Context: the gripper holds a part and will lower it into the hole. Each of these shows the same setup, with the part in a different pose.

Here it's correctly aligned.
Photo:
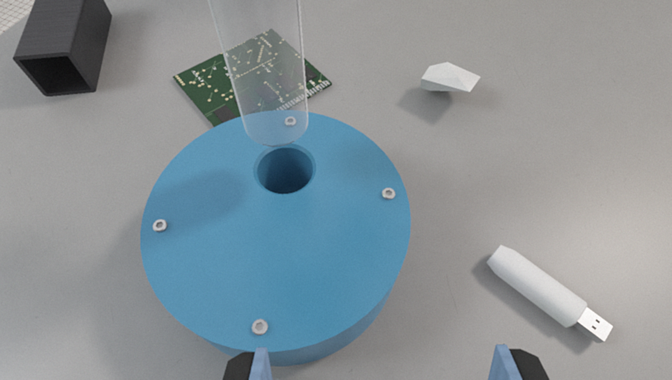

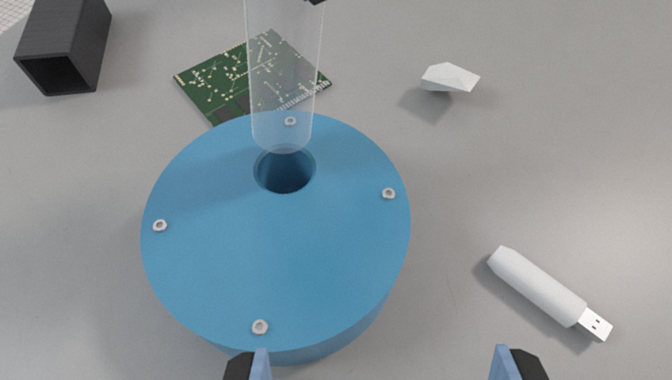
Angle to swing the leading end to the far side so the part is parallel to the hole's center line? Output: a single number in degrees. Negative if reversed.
3
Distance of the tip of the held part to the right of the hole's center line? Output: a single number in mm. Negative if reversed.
1.2
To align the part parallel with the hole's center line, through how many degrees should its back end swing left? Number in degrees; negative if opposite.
7
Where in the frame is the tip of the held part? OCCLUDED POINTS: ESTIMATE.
(281, 133)

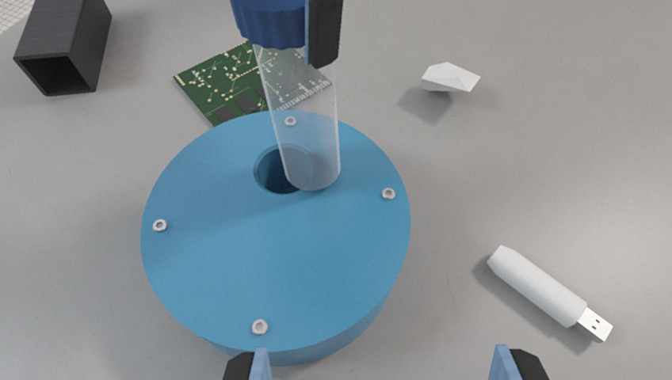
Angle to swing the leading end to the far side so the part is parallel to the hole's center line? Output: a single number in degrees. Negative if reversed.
4
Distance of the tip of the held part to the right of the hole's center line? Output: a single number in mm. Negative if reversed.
11.7
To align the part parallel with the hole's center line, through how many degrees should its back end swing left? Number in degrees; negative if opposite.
-3
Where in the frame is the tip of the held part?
(313, 169)

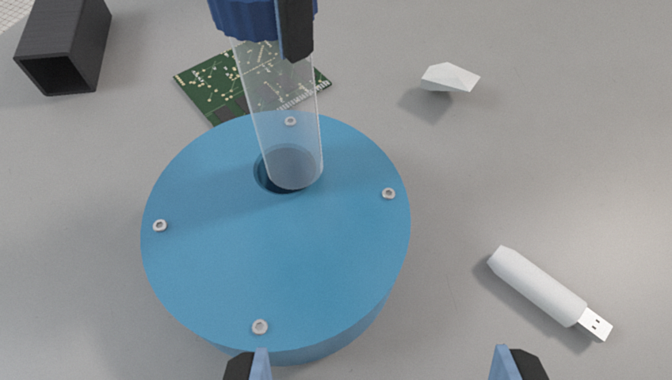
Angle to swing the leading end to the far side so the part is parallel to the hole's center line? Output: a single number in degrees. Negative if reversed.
5
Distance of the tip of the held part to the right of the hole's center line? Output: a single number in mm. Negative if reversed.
4.4
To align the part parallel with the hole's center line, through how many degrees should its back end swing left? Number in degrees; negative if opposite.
-2
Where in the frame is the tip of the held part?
(295, 168)

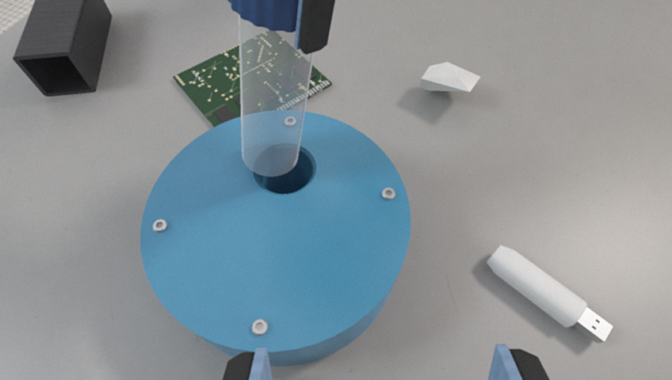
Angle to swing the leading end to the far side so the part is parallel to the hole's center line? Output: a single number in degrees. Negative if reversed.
2
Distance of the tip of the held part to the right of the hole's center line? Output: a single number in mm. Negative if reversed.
-5.0
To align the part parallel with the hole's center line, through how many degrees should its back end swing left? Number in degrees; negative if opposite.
10
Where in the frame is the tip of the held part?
(270, 155)

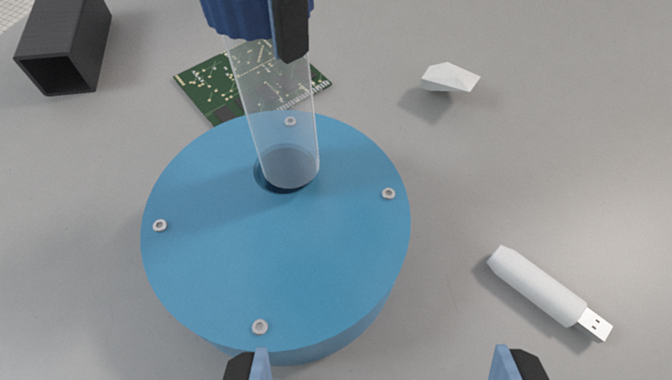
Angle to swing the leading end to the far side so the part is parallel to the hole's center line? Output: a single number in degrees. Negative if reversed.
4
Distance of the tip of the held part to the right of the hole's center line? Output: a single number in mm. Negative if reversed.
2.8
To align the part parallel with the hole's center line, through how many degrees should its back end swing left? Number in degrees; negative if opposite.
-2
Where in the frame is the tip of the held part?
(291, 166)

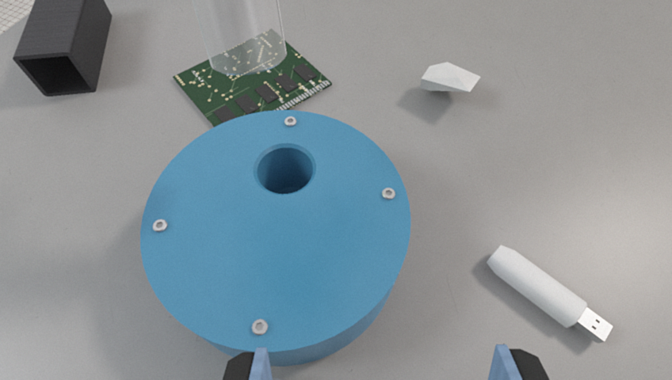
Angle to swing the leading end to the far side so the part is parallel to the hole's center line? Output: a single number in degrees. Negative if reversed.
20
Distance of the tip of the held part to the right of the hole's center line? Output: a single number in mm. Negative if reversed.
-4.8
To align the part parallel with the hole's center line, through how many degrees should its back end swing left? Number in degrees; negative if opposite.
0
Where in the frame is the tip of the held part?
(249, 60)

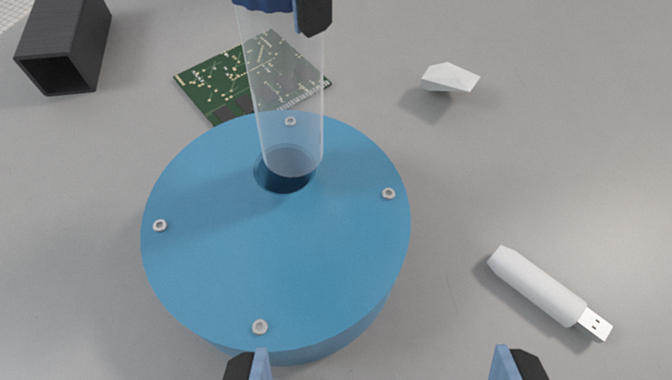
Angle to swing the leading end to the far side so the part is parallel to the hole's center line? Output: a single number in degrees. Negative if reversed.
3
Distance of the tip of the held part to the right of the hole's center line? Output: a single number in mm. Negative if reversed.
4.2
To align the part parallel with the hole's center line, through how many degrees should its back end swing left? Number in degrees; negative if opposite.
2
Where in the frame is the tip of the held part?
(293, 154)
